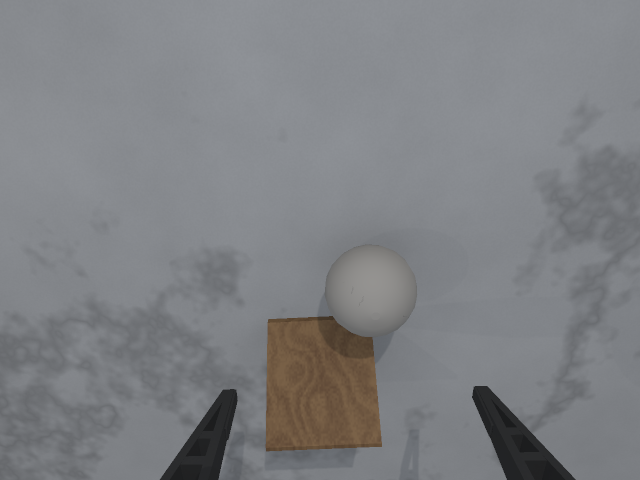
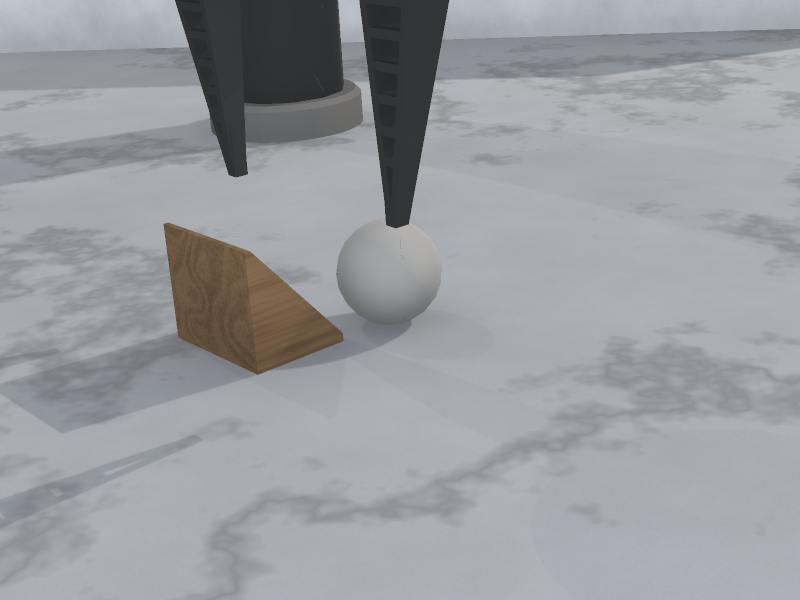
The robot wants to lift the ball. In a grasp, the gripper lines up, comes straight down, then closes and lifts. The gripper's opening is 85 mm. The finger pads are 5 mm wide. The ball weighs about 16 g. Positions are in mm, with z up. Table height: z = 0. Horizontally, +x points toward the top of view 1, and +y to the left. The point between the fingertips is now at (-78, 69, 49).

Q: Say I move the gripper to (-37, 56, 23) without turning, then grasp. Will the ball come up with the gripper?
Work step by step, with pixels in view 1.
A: Open fingertips: (274, 262) and (499, 258)
Their height above the table: 23 mm
Way in: clear.
The fingers overlap it by 8 mm from their tips.
They only catch its edge, so the first finger pushes it aside.
Answer: No.
